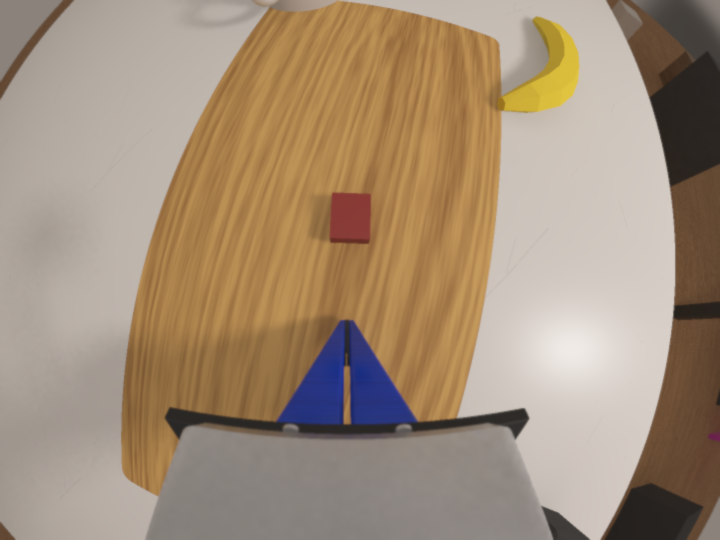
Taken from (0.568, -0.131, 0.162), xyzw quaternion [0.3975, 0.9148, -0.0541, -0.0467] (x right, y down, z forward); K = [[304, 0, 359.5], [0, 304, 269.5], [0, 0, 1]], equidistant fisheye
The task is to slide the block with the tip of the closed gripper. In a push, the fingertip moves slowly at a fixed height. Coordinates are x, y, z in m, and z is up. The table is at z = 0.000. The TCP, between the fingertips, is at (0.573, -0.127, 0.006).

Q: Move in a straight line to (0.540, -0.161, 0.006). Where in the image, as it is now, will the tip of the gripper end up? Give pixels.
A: (342, 233)

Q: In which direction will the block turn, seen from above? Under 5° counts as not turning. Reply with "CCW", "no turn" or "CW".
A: CW
